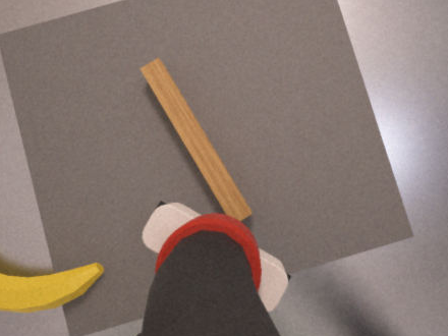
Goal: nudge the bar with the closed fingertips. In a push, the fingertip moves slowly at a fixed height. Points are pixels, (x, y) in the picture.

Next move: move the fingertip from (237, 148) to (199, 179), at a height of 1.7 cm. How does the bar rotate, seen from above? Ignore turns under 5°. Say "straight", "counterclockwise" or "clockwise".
clockwise
